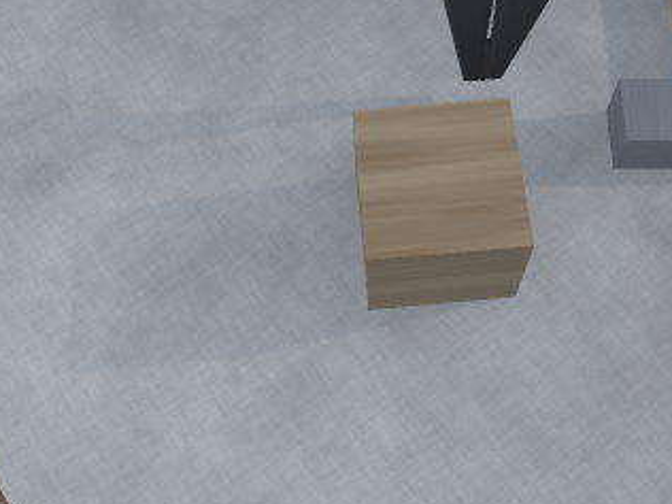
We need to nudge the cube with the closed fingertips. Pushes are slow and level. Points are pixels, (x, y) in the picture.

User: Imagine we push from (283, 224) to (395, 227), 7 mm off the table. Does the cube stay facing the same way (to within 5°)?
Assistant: Yes.

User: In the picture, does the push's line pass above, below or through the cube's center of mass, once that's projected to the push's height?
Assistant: Through it

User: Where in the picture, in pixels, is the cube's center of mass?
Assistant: (436, 206)
